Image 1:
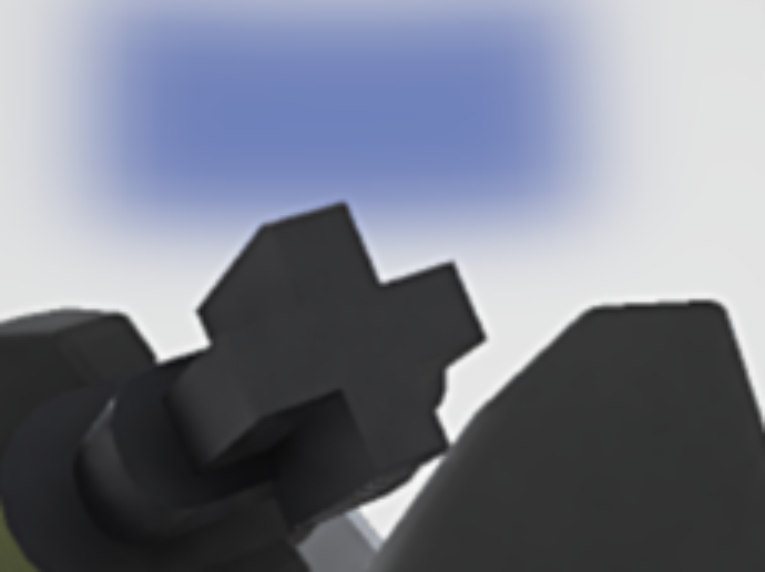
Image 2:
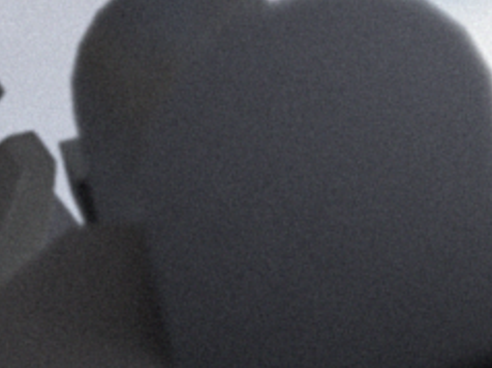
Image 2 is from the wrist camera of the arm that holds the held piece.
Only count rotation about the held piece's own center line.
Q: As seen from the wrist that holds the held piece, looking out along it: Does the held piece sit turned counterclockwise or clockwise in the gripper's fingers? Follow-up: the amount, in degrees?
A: 11.5 degrees counterclockwise

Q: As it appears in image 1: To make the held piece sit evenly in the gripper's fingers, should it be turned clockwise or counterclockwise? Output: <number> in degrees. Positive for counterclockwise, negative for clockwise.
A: 11.5

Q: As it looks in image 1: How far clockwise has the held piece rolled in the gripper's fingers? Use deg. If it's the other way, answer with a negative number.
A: 11.5
